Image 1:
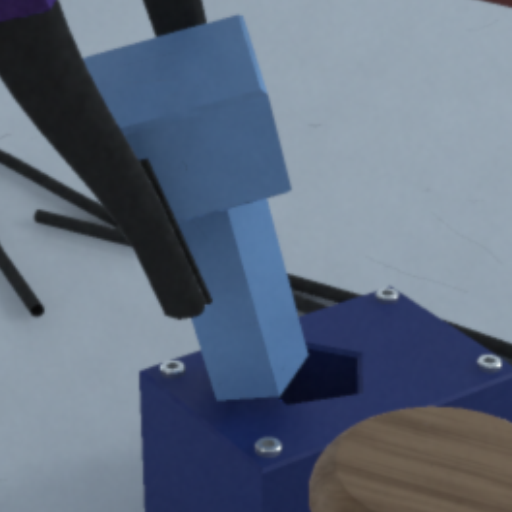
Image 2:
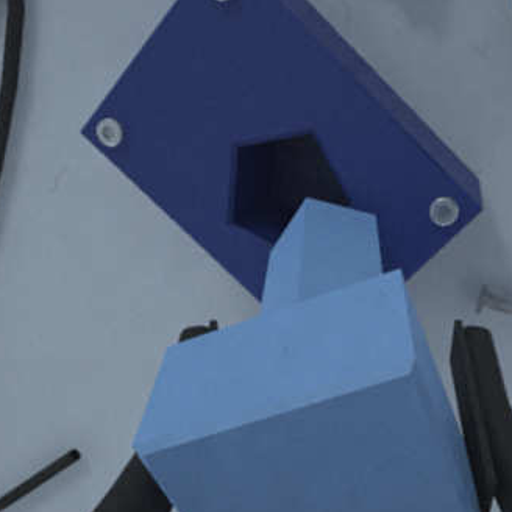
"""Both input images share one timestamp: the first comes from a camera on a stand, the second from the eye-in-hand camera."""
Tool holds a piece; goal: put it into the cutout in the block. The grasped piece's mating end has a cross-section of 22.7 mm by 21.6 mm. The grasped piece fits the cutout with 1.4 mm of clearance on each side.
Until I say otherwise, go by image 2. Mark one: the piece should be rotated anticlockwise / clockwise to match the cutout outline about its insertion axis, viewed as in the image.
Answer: anticlockwise

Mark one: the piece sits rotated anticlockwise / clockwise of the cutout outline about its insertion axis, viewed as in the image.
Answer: clockwise

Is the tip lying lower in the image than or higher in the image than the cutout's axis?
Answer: Lower

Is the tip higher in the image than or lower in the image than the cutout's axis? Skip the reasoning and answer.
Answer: Lower

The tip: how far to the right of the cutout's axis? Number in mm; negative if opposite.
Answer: +10

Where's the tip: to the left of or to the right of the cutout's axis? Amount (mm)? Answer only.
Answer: Right, 10 mm

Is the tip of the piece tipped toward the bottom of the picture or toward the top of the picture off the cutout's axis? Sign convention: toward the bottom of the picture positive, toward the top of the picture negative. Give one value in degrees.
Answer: -11

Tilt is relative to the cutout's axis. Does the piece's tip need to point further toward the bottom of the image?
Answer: Yes

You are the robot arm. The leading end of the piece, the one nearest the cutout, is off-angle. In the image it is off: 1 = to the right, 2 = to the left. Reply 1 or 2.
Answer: 2

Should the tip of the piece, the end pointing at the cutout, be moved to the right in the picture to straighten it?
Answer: Yes
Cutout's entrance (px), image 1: (308, 371)
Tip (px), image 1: (255, 369)
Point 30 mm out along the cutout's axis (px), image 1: (311, 250)
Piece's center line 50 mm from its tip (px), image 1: (198, 174)
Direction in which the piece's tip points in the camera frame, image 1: [0.21, 0.72, 0.67]
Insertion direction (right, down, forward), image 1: [-0.02, 0.81, 0.59]
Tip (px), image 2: (328, 249)
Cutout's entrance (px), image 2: (285, 195)
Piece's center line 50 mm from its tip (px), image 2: (325, 397)
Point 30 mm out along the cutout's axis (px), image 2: (244, 224)
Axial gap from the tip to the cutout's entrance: 5 mm
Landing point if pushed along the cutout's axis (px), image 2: (332, 244)
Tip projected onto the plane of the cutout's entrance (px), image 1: (255, 389)

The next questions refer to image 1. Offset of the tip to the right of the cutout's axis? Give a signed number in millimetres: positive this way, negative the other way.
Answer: -12

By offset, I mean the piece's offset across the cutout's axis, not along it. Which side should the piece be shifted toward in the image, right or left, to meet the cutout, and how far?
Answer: Right, 12 mm

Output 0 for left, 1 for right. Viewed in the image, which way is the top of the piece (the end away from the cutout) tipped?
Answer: 0

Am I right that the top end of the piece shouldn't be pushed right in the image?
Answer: No
